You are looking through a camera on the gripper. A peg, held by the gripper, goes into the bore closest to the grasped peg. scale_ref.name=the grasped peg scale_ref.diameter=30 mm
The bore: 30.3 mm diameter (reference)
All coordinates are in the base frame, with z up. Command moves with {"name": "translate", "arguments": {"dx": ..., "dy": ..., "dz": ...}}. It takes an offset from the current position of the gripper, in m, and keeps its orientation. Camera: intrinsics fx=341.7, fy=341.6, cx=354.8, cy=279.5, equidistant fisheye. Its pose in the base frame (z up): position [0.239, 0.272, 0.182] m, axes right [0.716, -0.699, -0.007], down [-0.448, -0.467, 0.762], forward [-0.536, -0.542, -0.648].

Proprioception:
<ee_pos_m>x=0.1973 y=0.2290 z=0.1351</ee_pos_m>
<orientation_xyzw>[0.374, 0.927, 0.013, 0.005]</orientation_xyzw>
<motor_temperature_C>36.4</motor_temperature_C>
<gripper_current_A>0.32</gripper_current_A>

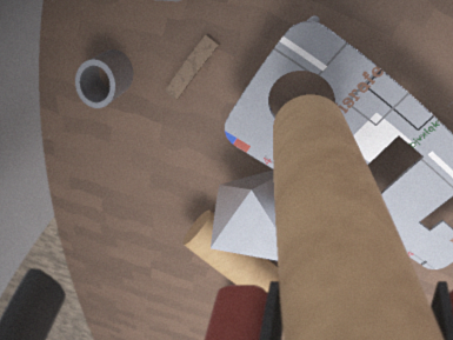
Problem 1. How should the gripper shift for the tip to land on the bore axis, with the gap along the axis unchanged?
{"name": "translate", "arguments": {"dx": 0.0006, "dy": 0.0079, "dz": 0.0000}}
